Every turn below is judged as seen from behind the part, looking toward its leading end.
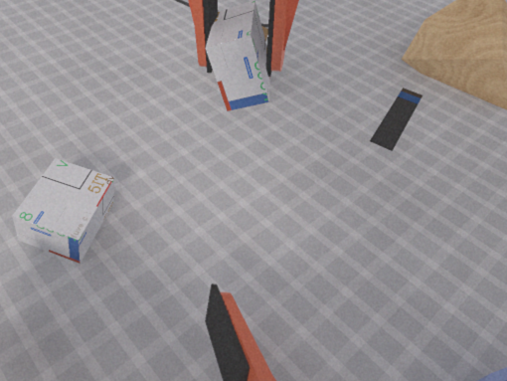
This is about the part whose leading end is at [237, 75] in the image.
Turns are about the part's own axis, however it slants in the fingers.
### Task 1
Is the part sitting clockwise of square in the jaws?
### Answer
yes
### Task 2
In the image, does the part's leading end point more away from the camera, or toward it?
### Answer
toward
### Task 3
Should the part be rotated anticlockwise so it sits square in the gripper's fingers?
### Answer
yes
